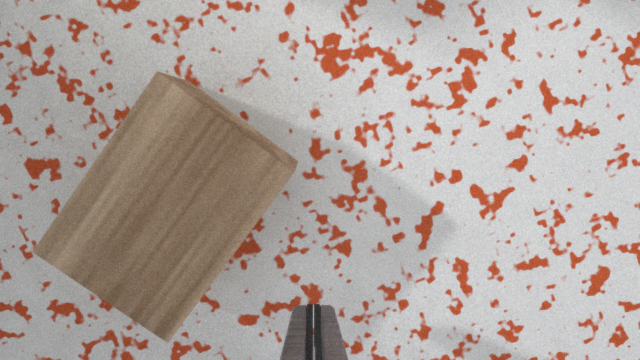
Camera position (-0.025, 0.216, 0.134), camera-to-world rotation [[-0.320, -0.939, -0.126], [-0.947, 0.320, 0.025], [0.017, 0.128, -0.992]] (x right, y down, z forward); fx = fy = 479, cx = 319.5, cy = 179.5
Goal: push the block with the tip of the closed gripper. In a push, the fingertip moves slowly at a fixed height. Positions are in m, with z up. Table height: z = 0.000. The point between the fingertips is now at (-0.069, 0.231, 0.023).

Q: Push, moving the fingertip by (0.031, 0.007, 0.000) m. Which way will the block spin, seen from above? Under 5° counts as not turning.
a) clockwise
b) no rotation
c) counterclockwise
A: c
